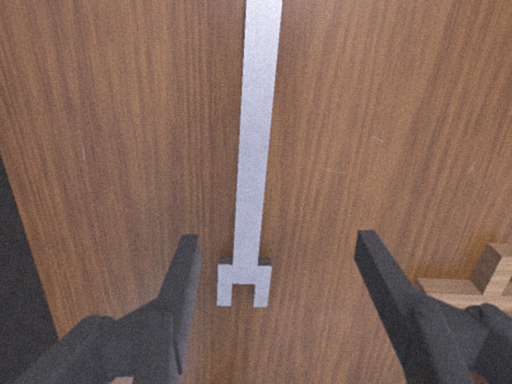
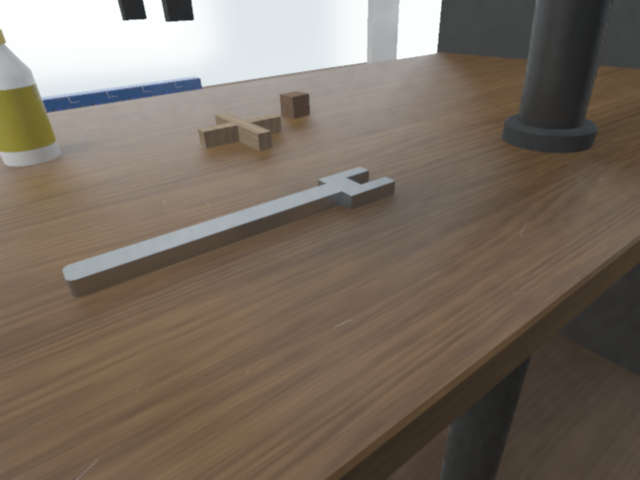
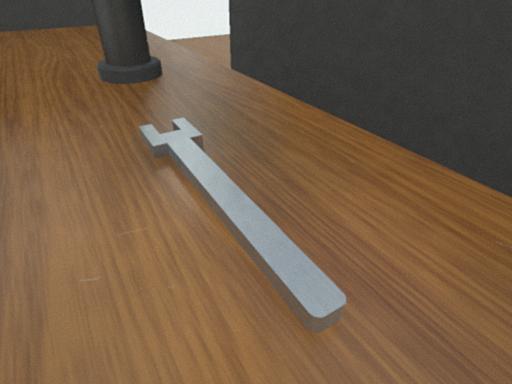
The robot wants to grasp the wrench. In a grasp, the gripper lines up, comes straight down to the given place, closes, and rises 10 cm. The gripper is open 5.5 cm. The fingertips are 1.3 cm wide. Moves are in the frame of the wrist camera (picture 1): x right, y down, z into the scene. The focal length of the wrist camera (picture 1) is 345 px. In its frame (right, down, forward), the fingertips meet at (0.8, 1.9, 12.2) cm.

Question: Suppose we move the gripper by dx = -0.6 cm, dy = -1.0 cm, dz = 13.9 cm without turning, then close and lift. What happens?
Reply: It's held firmly, and lifts cleanly.

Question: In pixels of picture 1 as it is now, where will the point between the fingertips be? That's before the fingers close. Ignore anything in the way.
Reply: (259, 203)

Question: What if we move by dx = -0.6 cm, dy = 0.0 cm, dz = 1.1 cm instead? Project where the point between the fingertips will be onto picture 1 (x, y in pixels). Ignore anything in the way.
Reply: (261, 242)

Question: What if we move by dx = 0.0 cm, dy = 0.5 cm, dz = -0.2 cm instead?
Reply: (278, 263)

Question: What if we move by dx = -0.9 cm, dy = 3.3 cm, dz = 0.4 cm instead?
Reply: (253, 335)

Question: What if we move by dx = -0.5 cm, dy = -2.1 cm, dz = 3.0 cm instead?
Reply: (261, 187)
